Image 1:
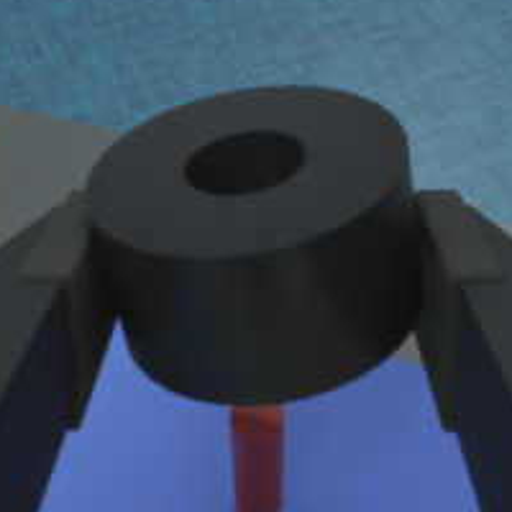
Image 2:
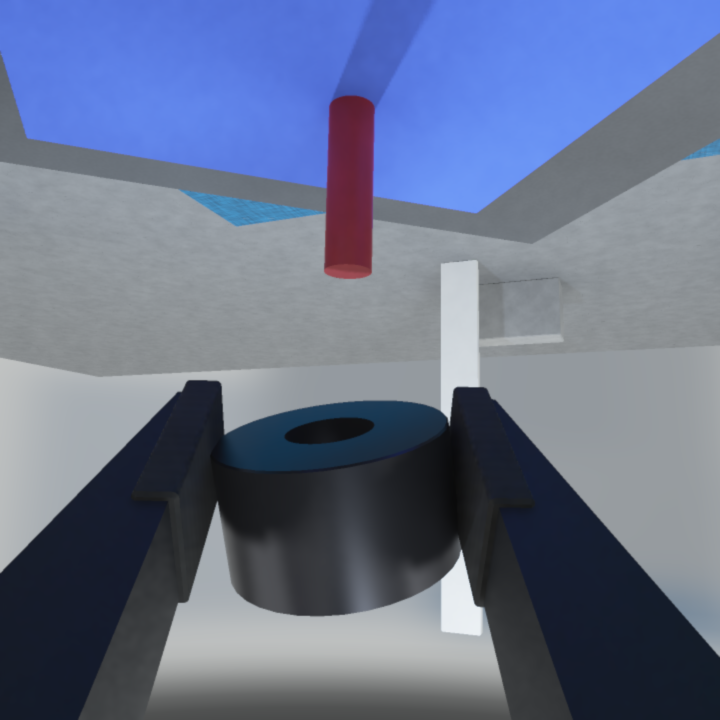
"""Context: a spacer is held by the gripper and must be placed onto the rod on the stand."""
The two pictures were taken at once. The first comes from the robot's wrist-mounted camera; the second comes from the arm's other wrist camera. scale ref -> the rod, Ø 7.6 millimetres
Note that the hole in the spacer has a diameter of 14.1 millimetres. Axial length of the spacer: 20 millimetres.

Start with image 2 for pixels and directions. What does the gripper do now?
Swing the spacer's rear end 8.8° to the left and 19.3° toward the viewer, pivoting on its leading end. Move the spacer 2.3 mm to the right. Then slide it straight on.
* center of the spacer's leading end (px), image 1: (272, 303)
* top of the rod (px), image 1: (256, 414)
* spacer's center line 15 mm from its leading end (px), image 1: (252, 200)
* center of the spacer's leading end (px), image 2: (329, 430)
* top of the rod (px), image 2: (347, 271)
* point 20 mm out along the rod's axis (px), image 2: (344, 397)
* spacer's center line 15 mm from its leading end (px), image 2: (341, 521)
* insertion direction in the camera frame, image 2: [0.02, -0.98, 0.17]
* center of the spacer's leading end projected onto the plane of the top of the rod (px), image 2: (333, 274)
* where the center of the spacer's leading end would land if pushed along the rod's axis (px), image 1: (272, 402)
